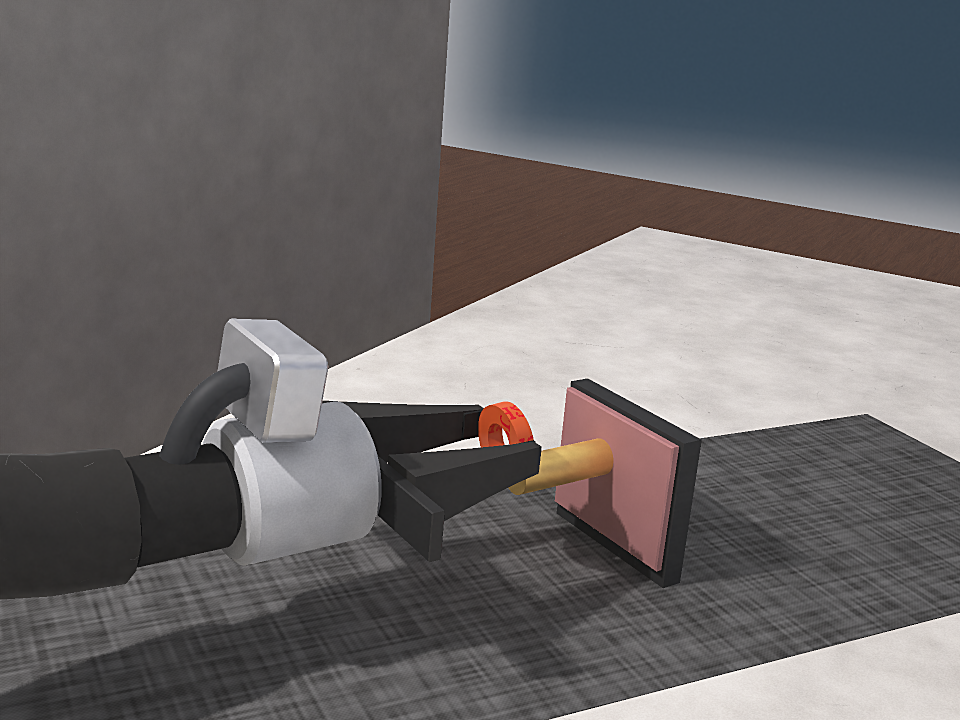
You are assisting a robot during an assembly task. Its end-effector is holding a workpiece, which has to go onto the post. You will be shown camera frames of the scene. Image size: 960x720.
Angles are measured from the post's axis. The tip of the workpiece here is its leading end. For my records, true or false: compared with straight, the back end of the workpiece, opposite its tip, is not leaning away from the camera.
False
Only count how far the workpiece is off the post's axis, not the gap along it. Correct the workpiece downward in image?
Yes
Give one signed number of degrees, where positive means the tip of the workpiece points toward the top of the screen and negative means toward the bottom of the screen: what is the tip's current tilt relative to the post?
3.2
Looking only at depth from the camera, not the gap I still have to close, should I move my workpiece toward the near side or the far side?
Toward the far side.
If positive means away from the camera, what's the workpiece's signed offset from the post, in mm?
-10.7 mm
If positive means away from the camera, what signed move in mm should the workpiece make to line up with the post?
+10.7 mm
